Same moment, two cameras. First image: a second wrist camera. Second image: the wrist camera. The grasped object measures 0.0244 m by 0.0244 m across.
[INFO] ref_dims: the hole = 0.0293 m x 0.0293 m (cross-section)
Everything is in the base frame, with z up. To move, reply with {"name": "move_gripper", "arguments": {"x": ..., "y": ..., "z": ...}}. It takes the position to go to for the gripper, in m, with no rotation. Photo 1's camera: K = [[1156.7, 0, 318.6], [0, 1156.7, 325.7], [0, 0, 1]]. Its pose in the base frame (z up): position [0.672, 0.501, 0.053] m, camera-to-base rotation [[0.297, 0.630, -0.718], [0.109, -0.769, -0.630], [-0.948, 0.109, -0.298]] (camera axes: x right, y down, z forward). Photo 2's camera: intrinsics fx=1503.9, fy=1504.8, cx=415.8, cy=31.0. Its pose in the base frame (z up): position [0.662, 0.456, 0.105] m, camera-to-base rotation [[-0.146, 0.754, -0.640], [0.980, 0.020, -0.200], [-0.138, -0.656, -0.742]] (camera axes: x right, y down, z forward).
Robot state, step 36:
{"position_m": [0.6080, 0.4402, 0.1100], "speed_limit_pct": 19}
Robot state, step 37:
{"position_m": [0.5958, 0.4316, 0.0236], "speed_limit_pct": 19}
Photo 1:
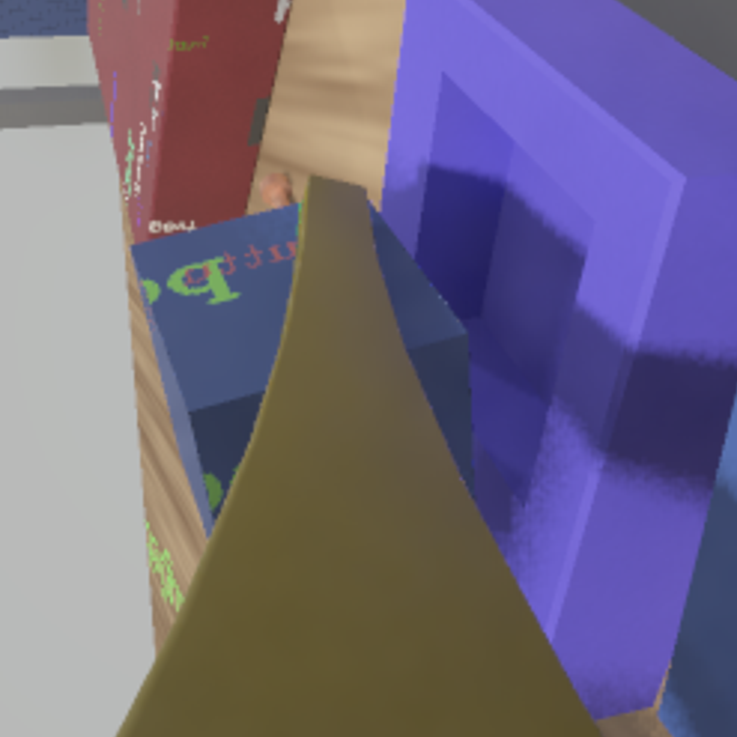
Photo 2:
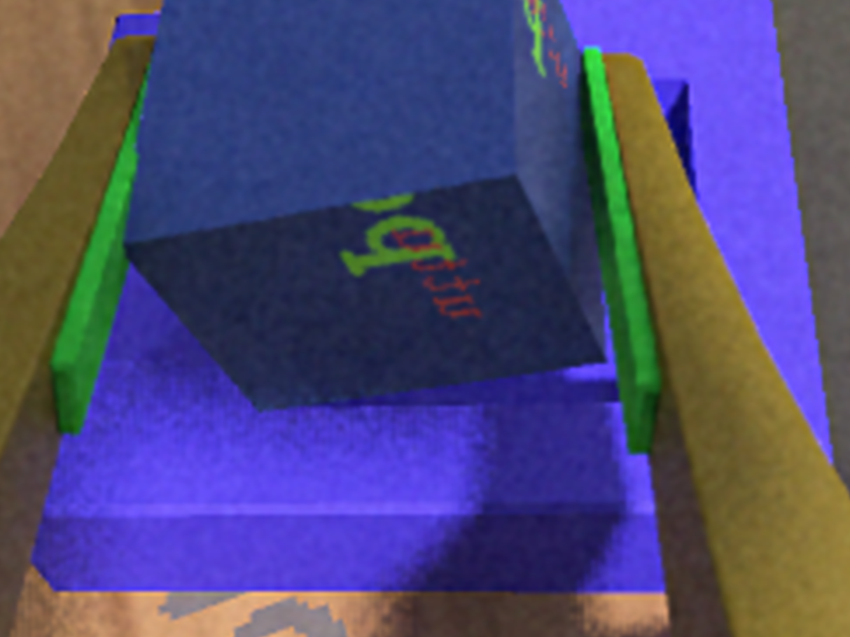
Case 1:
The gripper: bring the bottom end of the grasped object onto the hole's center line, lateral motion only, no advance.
{"name": "move_gripper", "arguments": {"x": 0.5901, "y": 0.4358, "z": 0.0236}}
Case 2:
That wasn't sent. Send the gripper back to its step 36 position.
{"name": "move_gripper", "arguments": {"x": 0.6080, "y": 0.4402, "z": 0.1100}}
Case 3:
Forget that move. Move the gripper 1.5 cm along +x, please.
{"name": "move_gripper", "arguments": {"x": 0.6108, "y": 0.4316, "z": 0.0236}}
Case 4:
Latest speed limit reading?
19%
